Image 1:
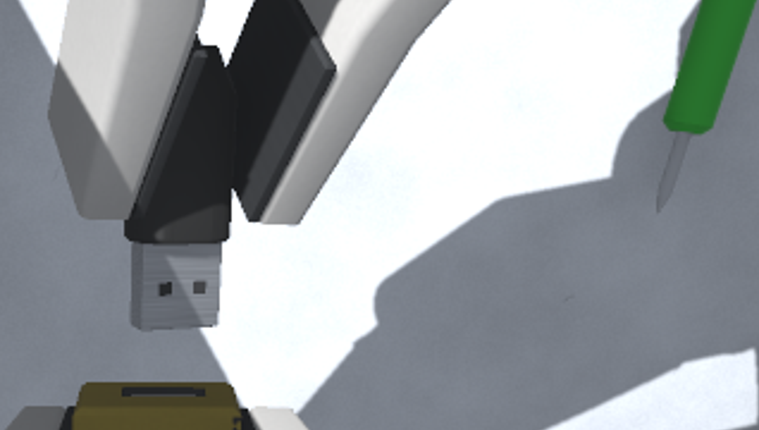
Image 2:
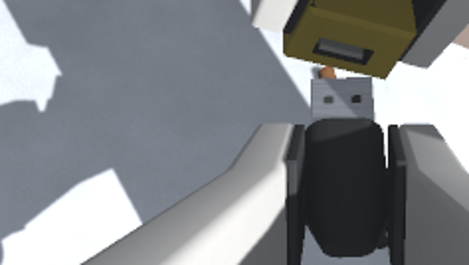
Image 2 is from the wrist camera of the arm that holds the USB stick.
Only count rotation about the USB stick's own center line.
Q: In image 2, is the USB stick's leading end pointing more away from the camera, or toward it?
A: Away
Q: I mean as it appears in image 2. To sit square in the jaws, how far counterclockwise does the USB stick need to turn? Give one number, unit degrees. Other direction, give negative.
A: 0
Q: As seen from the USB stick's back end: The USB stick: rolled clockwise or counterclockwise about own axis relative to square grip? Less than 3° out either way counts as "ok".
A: ok
